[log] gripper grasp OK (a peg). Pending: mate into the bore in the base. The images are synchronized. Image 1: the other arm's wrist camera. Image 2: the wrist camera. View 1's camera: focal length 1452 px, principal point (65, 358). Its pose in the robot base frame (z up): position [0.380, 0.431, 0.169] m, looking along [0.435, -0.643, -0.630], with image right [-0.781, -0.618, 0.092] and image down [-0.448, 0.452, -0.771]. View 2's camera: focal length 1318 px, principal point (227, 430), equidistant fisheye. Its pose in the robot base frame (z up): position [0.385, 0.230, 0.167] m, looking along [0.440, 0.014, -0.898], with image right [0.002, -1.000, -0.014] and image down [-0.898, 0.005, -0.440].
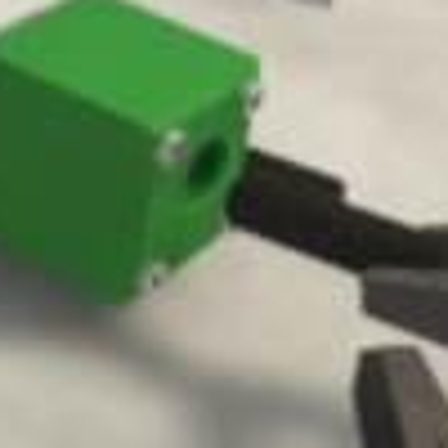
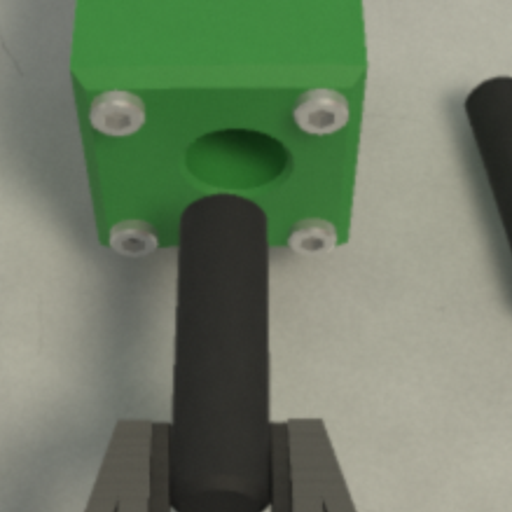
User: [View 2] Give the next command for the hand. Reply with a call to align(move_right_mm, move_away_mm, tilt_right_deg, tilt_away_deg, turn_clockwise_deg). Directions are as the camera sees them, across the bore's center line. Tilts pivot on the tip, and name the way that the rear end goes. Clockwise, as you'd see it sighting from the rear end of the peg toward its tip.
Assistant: align(1.6, -0.1, 0, 6, 0)
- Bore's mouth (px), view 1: (204, 174)
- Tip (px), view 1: (237, 196)
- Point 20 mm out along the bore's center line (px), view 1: (298, 219)
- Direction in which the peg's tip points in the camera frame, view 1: [-0.78, -0.37, 0.50]
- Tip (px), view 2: (223, 216)
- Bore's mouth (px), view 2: (236, 164)
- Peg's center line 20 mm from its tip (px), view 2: (221, 346)
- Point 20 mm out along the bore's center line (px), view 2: (236, 295)
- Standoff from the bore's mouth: 8.2 mm
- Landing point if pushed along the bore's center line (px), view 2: (224, 165)
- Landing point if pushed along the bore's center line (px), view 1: (200, 178)

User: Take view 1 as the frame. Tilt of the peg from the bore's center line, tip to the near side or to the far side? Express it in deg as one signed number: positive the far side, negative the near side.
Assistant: 4

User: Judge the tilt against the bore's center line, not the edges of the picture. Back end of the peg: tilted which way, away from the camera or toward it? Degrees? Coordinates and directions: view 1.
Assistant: Toward the camera, 4°
